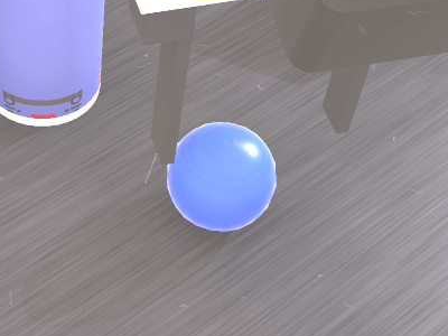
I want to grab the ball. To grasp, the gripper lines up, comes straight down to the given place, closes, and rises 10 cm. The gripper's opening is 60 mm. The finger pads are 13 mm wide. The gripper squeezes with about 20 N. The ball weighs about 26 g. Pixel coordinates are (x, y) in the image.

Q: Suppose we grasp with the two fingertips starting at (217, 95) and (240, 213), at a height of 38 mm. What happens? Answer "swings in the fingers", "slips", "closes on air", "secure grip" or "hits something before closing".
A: slips
